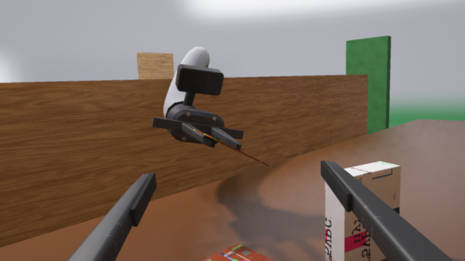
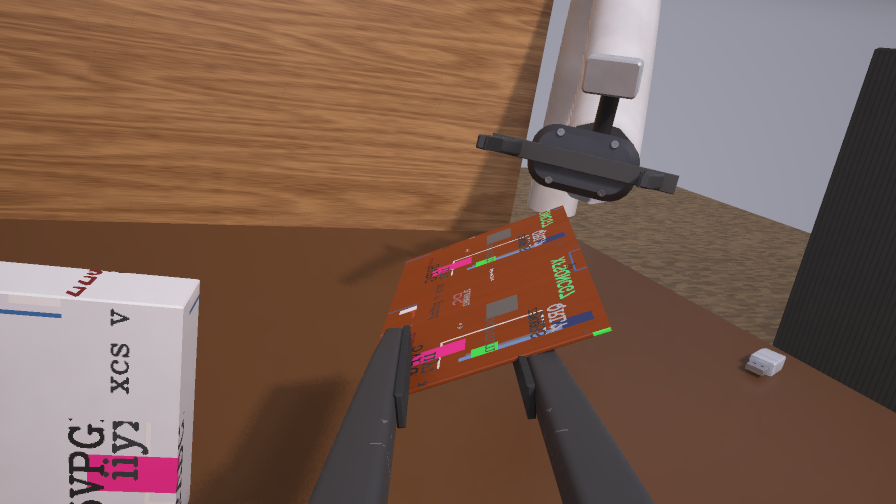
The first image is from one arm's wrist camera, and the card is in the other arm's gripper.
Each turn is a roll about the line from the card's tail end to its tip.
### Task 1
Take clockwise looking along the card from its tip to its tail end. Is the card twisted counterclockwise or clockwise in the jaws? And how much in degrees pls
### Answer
17.8° clockwise
